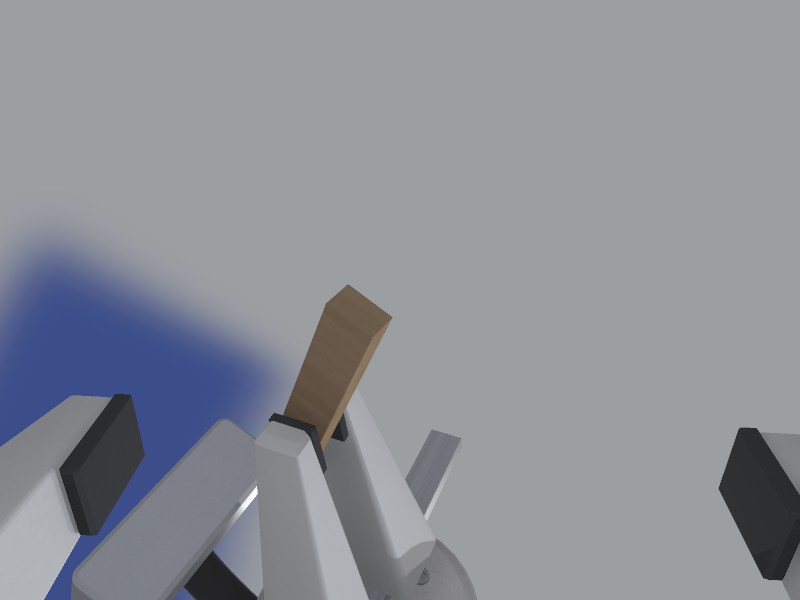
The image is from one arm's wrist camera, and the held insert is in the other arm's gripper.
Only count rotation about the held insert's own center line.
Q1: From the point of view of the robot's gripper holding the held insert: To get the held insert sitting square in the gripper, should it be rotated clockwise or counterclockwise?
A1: clockwise
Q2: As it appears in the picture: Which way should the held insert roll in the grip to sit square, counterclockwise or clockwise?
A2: counterclockwise
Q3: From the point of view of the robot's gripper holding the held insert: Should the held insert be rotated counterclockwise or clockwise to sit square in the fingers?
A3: clockwise
